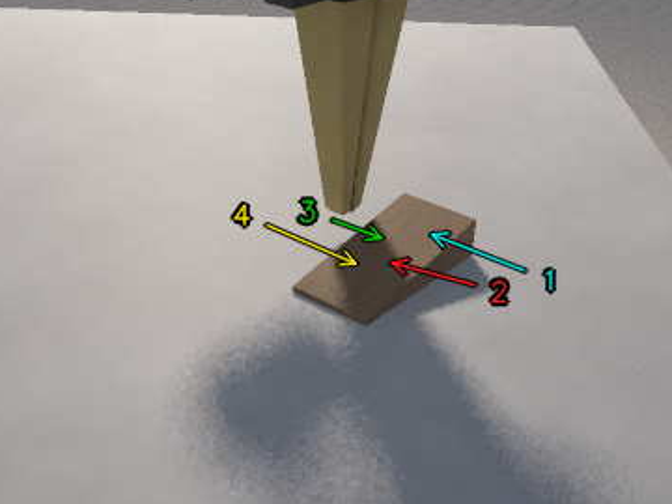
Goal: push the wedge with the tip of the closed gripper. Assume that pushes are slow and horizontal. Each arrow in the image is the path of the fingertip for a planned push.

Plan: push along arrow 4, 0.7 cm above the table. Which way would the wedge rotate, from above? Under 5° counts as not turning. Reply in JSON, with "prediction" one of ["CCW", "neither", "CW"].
{"prediction": "CCW"}

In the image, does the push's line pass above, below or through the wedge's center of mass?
Below it

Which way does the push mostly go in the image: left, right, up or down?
right

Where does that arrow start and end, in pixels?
From [266, 225] to [355, 263]
